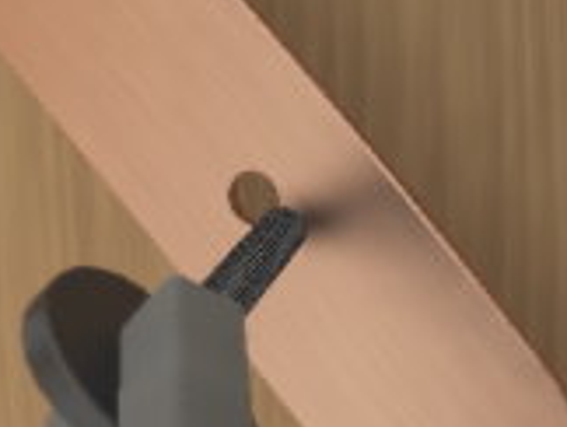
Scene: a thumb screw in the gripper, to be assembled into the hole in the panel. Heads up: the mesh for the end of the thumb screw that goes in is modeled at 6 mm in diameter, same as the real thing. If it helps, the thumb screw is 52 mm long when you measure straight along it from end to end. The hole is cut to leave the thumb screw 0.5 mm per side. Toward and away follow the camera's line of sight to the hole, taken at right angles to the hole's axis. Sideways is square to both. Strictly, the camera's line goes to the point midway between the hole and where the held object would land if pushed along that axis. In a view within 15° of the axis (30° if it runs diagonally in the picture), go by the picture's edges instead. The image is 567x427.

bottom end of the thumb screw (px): (284, 228)
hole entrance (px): (253, 198)
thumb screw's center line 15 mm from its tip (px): (245, 274)
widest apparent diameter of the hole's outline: 57 px
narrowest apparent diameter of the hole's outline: 50 px
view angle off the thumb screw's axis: 26°
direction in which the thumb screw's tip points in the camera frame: [0.39, -0.43, 0.82]
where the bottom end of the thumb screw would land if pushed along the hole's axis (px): (288, 225)
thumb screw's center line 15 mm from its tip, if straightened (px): (228, 259)
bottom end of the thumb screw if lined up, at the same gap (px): (249, 200)
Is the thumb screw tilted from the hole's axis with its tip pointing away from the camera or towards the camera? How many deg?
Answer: away, 4°
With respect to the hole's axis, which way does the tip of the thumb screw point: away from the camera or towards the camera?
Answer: away
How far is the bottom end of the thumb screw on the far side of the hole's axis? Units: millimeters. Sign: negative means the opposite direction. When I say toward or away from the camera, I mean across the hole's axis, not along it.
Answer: -2.6
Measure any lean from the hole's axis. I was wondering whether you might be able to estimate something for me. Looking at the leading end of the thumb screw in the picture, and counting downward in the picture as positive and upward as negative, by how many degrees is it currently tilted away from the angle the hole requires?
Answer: -9°
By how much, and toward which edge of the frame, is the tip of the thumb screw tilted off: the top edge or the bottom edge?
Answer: 9° toward the top edge
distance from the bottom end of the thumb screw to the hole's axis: 5.6 mm
